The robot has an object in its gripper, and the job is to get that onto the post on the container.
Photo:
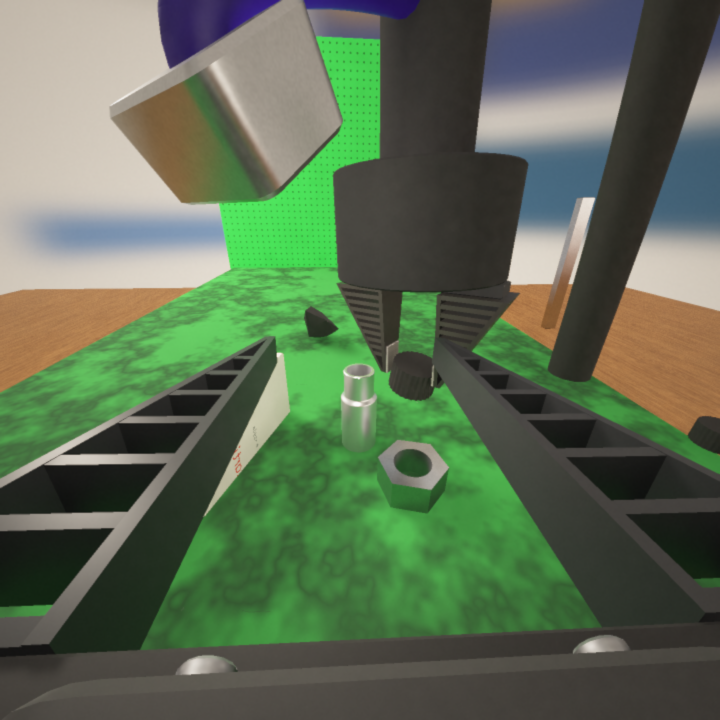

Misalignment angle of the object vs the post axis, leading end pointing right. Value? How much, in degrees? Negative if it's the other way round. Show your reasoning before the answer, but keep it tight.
Leading end at [410, 385]
10 mm back along its center line: [414, 372]
If it were straight, that would be at [411, 371]
The difference has a component of 2.5 px right
At about 1.68 px/mm, that's 2.5 / 1.68 = 1.5 mm
Its back end leans asin(1.5 / 10) = 9° that way, so its leading end points left
=> -9
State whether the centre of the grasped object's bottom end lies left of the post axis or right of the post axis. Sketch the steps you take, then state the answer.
Leading end at [410, 385], post at [359, 370]
Gap along the axis ≈ 2.7 mm
Pushed straight on, it lands at [410, 389]
Its miss has a component of 51.7 px right
Scale that way ≈ 1.52 px/mm
Offset = 51.7 / 1.52 = 34.0 mm
=> right
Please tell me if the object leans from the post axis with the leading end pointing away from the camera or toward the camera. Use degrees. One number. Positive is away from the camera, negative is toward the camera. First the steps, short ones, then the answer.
Leading end at [410, 385]
10 mm back along its center line: [414, 372]
If it were straight, that would be at [411, 371]
The difference has a component of 0.8 px toward the camera
At about 0.79 px/mm, that's 0.8 / 0.79 = 1.0 mm
Its back end leans asin(1.0 / 10) = 6° that way, so its leading end points away from the camera
=> 6
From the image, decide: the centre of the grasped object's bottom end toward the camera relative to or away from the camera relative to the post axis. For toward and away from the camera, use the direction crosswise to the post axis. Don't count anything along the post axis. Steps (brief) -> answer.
Leading end at [410, 385], post at [359, 370]
Gap along the axis ≈ 2.7 mm
Pushed straight on, it lands at [410, 389]
Its miss has a component of 16.9 px toward the camera
Scale that way ≈ 0.75 px/mm
Offset = 16.9 / 0.75 = 22.5 mm
=> toward
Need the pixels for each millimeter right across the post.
1.4
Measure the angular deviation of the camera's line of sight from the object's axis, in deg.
55°
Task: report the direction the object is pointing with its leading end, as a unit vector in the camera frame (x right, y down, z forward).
[-0.14, 0.83, 0.54]
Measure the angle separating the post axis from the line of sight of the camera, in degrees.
62°
